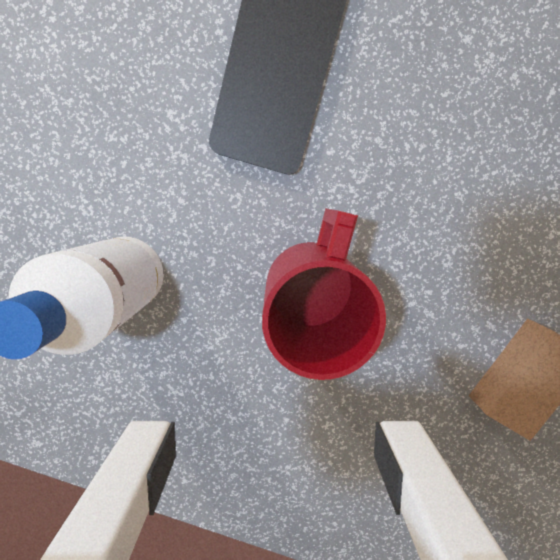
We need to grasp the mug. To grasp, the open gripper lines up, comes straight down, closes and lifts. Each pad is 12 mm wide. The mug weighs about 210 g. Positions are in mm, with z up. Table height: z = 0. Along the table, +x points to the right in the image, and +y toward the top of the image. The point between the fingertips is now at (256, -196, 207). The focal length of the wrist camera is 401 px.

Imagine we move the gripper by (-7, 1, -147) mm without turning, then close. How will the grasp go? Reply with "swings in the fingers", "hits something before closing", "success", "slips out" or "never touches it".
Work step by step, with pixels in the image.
Open fingertips: (218, 308) and (311, 308)
Their height above the table: 60 mm
Way in: clear.
The fingers overlap it by 38 mm from their tips.
Width at the pads: 4 mm
Once gripped, the pads press on it about 10° from head-on.
Weight: about 210 g
Center of mass: (317, 290), 36 mm horizontally from the middle of where it's gripped
The pads can hold that.
Answer: success
